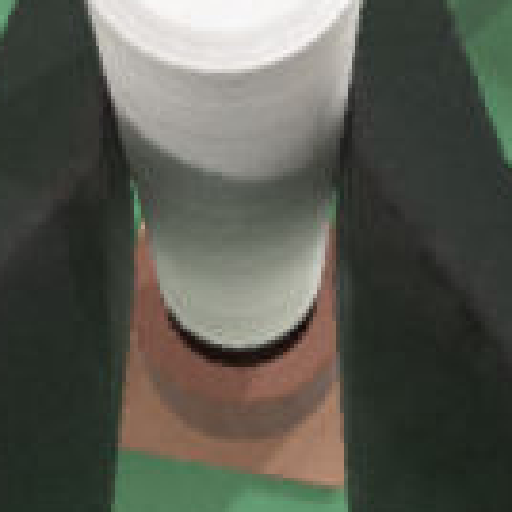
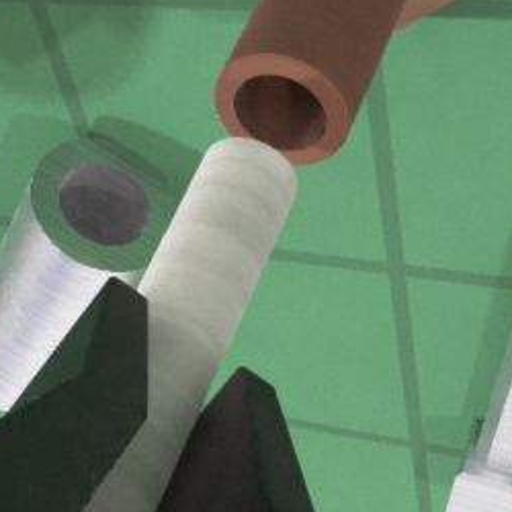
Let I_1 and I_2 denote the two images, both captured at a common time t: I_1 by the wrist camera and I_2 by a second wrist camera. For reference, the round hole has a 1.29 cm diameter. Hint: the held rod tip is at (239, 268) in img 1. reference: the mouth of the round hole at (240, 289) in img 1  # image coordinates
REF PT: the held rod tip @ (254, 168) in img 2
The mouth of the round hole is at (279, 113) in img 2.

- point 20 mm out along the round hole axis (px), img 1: (238, 244)
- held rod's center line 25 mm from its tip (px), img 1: (236, 202)
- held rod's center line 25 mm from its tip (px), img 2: (184, 315)
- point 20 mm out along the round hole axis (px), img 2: (228, 222)
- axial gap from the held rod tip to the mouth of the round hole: 10.4 mm
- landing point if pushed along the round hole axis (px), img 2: (280, 113)
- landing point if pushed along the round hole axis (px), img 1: (240, 291)

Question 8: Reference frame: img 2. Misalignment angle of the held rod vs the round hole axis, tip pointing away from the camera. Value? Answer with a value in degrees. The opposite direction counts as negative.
0
